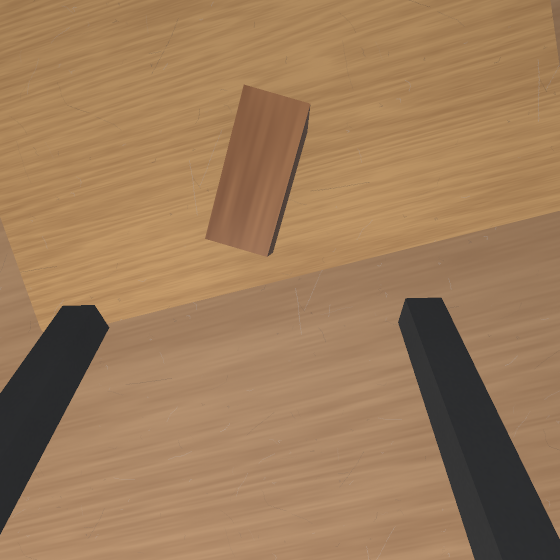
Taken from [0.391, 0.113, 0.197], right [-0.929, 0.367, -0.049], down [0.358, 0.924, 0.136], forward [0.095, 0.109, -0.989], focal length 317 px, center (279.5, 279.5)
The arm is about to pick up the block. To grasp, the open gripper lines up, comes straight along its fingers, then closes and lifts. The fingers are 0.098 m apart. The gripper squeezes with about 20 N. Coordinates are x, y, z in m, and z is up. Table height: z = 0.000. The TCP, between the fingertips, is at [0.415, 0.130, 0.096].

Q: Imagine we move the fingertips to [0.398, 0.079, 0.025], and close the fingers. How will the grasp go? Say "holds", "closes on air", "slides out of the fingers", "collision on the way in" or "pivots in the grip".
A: holds

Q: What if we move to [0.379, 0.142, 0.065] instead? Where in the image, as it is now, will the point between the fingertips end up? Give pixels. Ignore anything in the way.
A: [348, 288]

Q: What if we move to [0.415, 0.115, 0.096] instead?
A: [227, 267]

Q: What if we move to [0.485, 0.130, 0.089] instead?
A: [75, 373]

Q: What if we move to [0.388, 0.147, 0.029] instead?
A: [324, 294]
